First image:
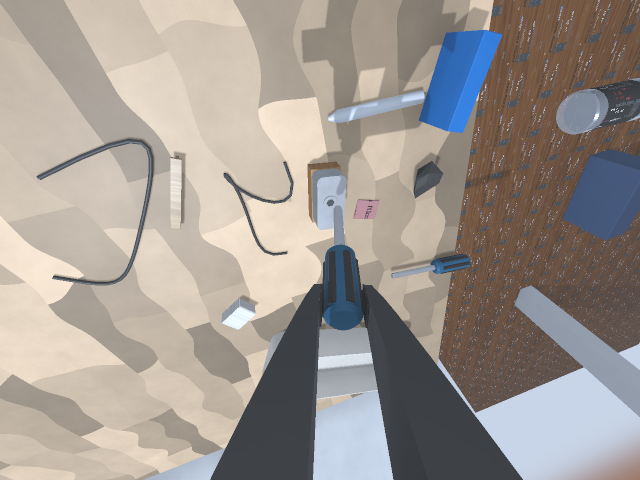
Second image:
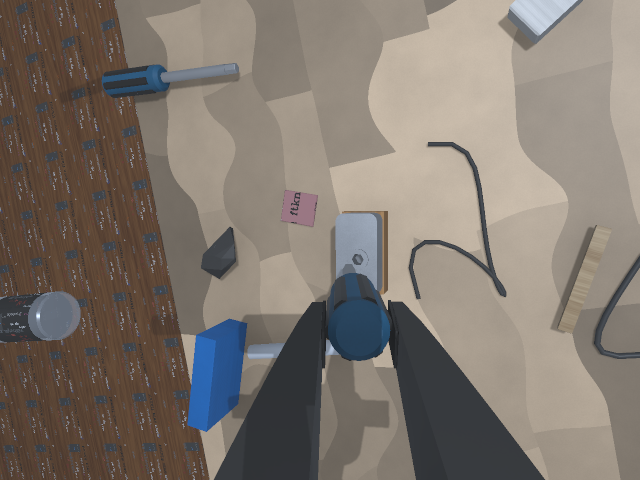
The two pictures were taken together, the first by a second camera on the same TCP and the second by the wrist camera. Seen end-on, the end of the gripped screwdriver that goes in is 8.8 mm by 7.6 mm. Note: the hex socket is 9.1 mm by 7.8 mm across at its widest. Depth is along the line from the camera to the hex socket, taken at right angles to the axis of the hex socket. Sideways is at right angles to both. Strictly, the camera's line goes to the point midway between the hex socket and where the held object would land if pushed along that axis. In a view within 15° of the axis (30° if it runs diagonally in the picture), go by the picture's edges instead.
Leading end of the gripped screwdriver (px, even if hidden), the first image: (337, 208)
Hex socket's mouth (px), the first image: (330, 202)
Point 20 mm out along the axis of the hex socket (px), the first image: (336, 211)
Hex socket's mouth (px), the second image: (357, 259)
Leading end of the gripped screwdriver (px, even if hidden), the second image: (348, 269)
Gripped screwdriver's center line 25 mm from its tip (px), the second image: (349, 276)
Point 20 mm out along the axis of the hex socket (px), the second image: (350, 263)
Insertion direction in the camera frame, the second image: [0.32, -0.08, 0.95]
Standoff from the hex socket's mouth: 21.8 mm
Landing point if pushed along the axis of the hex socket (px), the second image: (356, 264)
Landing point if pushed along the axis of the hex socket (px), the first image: (331, 199)
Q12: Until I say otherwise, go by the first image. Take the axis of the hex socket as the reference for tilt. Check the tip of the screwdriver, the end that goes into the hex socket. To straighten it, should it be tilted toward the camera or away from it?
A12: Toward the camera
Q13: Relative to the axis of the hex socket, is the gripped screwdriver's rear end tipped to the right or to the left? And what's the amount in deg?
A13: 14 degrees left
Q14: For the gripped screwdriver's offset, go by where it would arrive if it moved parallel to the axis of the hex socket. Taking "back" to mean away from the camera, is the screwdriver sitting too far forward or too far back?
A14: too far forward
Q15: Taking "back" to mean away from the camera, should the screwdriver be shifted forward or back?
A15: back
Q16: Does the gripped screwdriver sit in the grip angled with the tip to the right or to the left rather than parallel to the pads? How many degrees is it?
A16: 0 degrees
